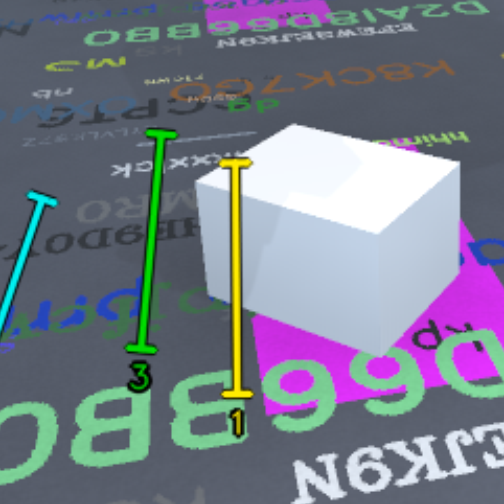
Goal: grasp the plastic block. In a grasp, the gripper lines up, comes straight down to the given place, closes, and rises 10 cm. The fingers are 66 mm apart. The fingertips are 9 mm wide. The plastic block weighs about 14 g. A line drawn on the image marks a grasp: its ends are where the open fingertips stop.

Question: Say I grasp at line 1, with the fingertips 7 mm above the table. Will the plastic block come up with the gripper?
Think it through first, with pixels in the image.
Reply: Open fingertips: (235, 162) and (237, 394)
Way in: clear.
The fingers overlap it by 13 mm from their tips.
They only catch its edge, so the first finger pushes it aside.
Answer: No
